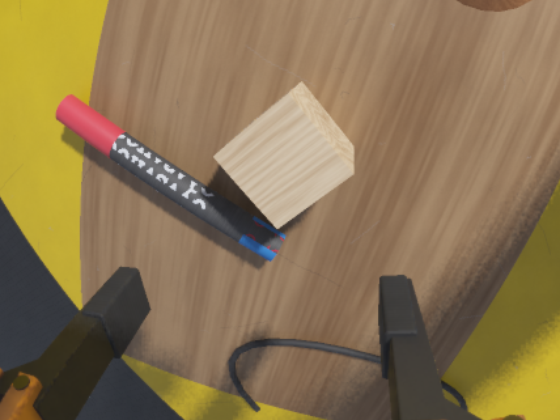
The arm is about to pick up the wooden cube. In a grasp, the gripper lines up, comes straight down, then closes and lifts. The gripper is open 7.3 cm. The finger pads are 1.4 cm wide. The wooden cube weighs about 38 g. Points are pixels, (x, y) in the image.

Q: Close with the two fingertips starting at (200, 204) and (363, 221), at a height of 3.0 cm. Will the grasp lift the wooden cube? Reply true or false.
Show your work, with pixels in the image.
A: Way in: clear.
The fingers overlap it by 1.0 cm from their tips.
They meet a corner or a slope.
That's too steep for friction to hold.
Answer: false
